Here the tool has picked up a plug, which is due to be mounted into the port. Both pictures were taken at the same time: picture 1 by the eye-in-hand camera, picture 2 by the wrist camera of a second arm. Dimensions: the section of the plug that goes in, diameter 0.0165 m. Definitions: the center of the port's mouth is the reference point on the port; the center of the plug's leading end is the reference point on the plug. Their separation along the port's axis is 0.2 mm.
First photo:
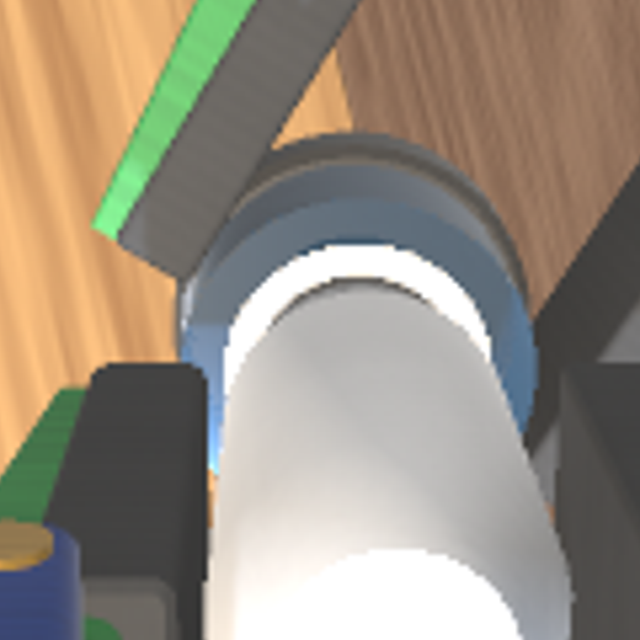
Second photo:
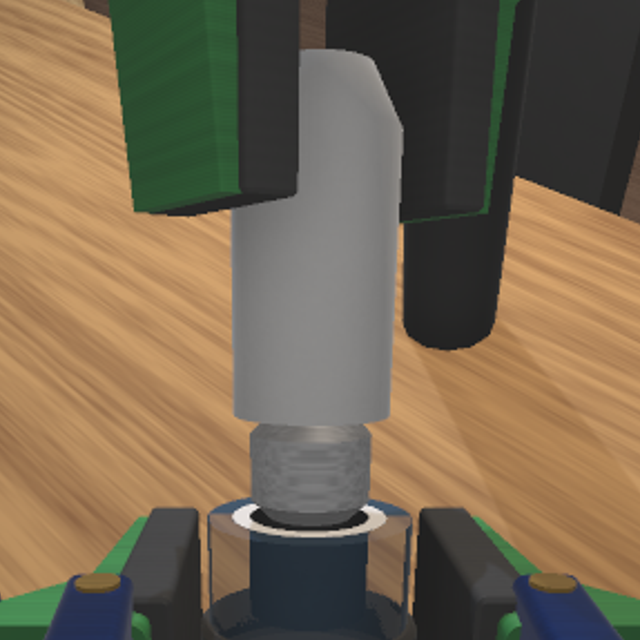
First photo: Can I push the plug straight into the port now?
Yes. It's lined up and straight, so slide it straight in.
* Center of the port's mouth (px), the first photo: (358, 376)
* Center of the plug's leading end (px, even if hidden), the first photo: (358, 376)
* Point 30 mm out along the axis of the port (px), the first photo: (374, 506)
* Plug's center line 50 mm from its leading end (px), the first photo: (390, 630)
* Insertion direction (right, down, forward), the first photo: [-0.02, -0.36, 0.93]
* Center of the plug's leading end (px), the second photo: (309, 515)
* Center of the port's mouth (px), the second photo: (309, 516)
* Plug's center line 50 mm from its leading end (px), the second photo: (316, 114)
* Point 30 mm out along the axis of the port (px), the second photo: (312, 290)
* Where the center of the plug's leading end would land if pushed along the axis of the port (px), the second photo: (309, 516)
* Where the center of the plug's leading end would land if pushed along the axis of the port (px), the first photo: (358, 375)
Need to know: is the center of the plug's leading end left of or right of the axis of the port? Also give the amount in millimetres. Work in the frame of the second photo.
0.0 mm
